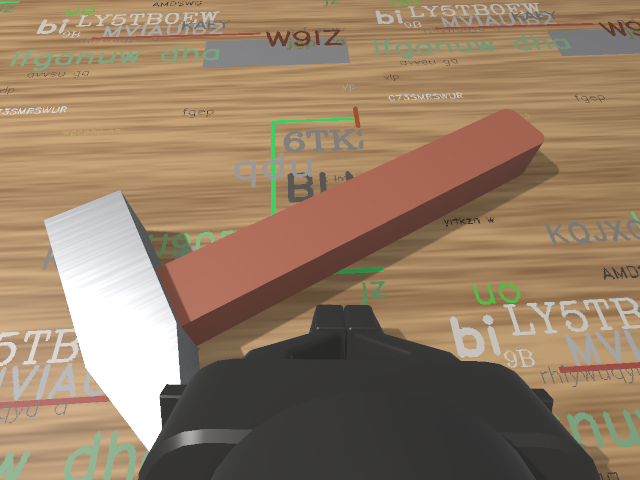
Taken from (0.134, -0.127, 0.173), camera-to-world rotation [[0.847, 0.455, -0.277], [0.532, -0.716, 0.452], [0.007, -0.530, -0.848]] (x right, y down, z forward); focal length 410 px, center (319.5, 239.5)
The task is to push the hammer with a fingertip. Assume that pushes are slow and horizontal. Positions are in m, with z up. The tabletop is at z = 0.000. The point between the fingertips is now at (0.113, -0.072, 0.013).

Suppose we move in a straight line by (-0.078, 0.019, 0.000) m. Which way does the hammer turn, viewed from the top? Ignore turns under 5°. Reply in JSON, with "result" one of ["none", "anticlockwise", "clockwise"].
{"result": "anticlockwise"}
